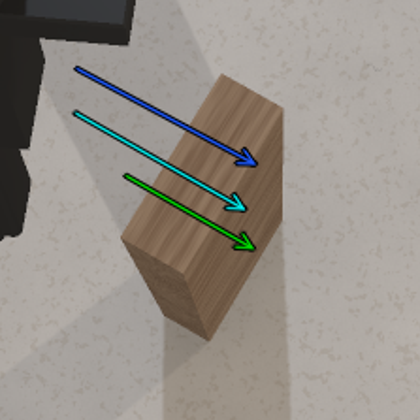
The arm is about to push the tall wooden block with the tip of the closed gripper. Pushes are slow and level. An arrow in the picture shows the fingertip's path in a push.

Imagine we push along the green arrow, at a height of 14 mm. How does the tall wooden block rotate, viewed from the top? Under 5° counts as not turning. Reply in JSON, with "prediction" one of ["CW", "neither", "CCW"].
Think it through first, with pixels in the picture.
The push goes from (126, 175) to (252, 247).
In the picture, it goes mostly right.
The center of mass is at (214, 227). Projected to the push's height, it's at (221, 257).
The push's line passes above the center of mass.
Pushing right, above the center of mass, turns it clockwise.
Answer: {"prediction": "CW"}
